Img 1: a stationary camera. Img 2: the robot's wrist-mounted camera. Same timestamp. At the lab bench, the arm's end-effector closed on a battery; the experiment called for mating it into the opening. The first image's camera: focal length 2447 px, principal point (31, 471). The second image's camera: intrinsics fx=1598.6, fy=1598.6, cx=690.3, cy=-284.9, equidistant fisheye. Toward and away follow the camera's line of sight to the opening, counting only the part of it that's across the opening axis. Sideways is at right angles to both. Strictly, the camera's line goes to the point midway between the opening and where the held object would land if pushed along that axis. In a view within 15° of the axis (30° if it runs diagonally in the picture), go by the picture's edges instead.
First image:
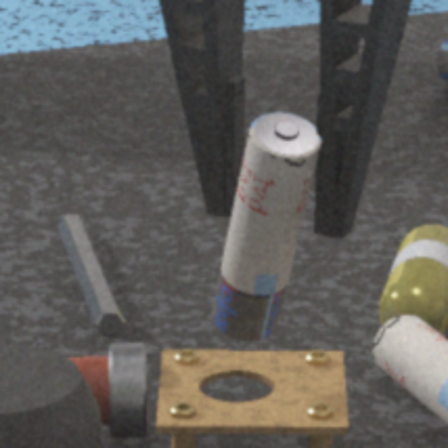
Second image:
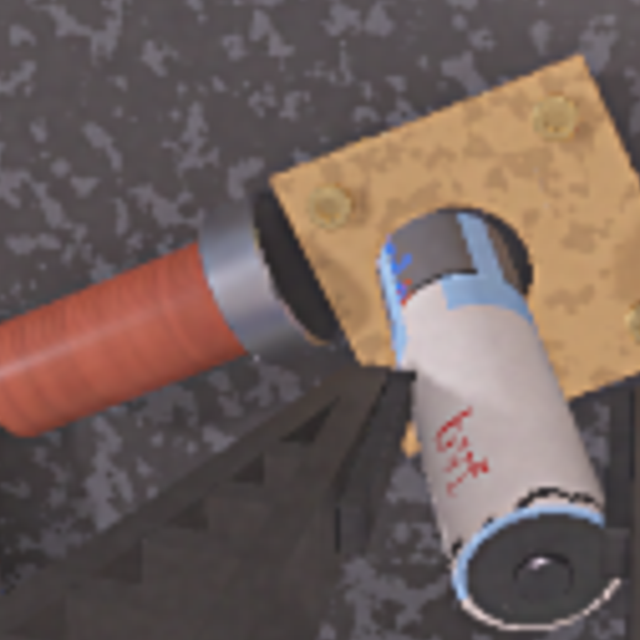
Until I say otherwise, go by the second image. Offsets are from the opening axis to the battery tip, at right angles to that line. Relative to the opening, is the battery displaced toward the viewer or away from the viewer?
Toward the viewer
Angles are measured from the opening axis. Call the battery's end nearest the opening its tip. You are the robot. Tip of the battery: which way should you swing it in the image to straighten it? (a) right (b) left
a
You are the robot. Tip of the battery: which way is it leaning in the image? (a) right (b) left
b
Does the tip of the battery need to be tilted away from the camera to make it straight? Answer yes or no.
yes
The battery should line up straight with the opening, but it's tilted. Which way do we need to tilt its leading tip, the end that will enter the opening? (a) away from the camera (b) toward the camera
a
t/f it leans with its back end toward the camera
false
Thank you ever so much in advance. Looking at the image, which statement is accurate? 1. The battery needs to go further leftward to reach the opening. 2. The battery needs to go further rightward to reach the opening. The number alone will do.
2
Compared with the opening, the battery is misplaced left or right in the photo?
Left
